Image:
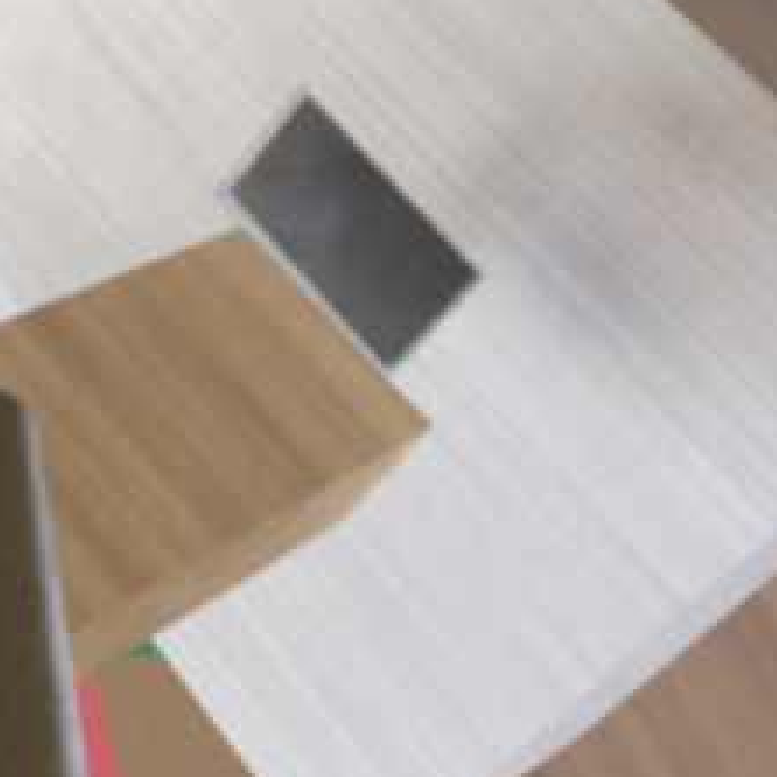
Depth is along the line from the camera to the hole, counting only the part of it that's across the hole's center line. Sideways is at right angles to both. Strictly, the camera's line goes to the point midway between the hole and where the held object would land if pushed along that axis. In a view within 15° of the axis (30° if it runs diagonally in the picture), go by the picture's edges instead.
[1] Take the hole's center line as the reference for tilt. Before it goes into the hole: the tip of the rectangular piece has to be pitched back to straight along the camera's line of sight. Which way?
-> Toward the lens
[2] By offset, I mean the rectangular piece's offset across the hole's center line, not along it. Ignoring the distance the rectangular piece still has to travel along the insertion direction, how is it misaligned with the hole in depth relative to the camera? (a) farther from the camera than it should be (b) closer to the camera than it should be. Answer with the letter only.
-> b
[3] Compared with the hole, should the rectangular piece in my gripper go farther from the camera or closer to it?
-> It should go farther from the camera.
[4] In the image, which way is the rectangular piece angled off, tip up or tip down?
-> Tip up
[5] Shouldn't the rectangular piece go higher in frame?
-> Yes
